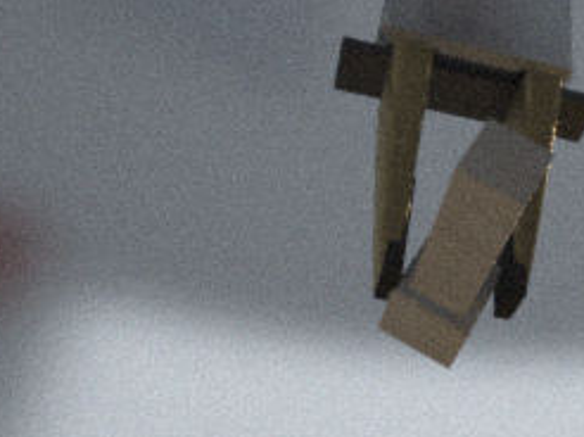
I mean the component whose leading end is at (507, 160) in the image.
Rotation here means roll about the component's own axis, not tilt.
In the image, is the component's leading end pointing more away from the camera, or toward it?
toward
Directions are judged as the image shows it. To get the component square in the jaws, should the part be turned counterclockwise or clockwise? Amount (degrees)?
counterclockwise, 23°
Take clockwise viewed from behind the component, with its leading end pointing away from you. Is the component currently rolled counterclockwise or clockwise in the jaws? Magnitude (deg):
counterclockwise, 23°
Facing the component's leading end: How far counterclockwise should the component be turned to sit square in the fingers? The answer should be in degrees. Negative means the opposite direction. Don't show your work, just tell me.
23
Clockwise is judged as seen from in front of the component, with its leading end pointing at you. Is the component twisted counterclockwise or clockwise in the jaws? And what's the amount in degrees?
clockwise, 23°
